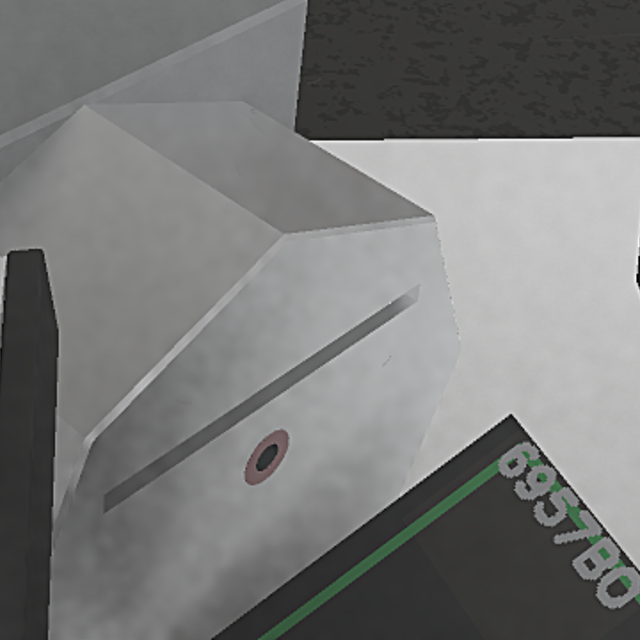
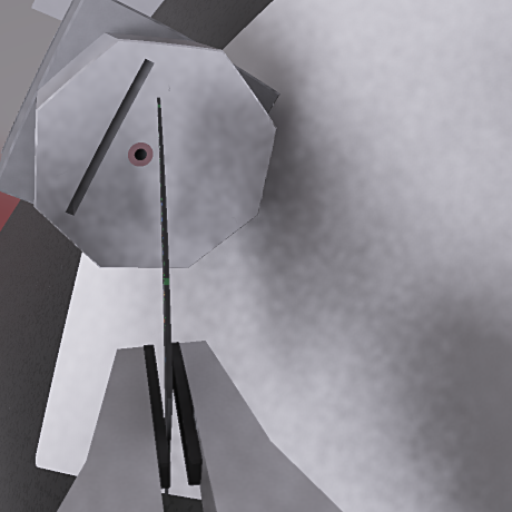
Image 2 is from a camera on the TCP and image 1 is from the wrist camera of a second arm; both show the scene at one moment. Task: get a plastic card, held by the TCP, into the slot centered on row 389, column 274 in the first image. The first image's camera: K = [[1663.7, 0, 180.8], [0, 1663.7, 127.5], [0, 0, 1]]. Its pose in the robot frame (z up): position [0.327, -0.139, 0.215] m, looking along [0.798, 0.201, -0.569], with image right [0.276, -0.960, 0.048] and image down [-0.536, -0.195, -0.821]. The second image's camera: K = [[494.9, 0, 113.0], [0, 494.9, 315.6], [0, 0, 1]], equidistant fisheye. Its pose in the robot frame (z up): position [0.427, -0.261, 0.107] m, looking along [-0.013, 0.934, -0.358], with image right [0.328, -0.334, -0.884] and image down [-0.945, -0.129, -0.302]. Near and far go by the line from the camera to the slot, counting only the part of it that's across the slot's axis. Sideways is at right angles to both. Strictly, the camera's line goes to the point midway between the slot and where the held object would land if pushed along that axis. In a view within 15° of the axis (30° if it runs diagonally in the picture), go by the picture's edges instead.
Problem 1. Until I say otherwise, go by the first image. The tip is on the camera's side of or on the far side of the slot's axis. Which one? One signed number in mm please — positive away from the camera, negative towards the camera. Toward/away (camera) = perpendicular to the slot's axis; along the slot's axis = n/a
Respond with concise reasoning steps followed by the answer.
The first image: tip at [337, 545], slot at [274, 389]
The second image: tip at [161, 175], slot at [107, 139]
Let g be the gap along the axis, d the offset away from the first image's camera, and s the offset downward in the first image
s ≈ 10.6 mm
In the first image it looks 17.4 mm out along the axis: 0.89 g + 0.46 d - 0.01 s = 17.4
In the second image it looks 10.3 mm across the axis (right is positive): 0.98 d - 0.2 s = 10.3
Solving: g = 13.1 mm, d = 12.7 mm
Answer: +12.7
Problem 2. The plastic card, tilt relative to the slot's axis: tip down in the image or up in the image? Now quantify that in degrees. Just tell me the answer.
Up, 16°
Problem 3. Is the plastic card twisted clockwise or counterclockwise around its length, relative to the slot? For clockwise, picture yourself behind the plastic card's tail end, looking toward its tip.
Counterclockwise
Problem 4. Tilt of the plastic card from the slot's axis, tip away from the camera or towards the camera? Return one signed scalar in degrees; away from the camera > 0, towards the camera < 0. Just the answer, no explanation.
+13
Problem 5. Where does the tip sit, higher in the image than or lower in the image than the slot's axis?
Lower
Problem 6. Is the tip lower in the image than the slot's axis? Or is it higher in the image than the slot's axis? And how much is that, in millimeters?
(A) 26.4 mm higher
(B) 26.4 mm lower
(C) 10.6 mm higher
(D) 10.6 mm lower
D
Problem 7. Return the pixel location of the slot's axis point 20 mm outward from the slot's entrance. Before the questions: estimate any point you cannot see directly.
[399, 480]
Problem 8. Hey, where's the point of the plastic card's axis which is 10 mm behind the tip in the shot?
[376, 605]
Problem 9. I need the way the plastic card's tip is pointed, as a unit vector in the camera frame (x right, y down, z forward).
[-0.39, -0.54, 0.74]
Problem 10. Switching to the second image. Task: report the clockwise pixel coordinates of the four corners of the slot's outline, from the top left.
[145, 58], [154, 63], [74, 215], [65, 212]
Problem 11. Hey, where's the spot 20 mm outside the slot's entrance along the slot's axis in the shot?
[116, 158]
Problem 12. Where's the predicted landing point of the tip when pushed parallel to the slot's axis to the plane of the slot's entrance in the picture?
[152, 161]
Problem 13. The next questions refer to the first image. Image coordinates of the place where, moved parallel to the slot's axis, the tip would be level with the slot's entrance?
[261, 485]
